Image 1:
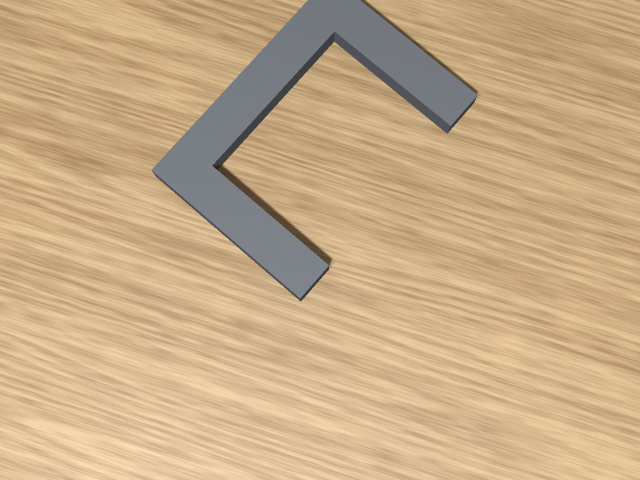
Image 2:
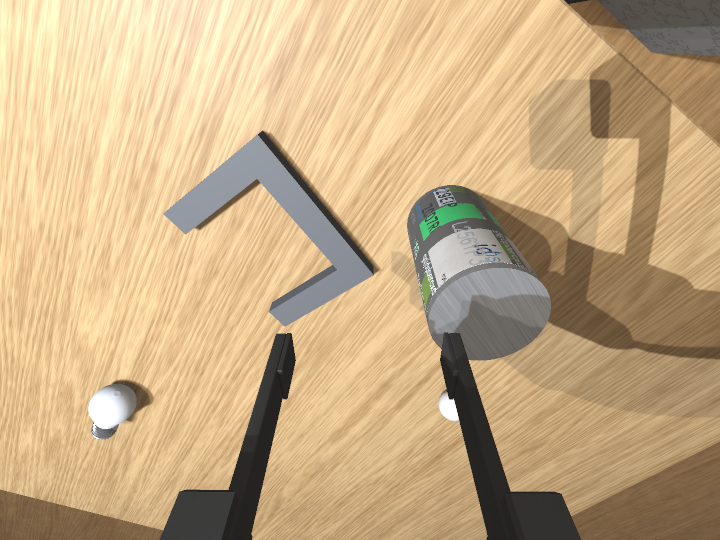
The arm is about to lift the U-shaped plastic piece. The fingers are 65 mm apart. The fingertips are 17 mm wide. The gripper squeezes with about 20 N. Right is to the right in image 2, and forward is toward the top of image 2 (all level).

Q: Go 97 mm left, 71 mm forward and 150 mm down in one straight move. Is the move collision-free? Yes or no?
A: Yes
